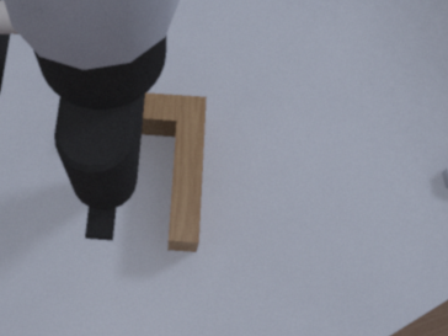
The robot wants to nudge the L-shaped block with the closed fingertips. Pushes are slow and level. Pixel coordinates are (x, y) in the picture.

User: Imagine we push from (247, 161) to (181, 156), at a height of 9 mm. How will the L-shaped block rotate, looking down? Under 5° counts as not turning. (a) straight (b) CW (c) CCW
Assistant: a
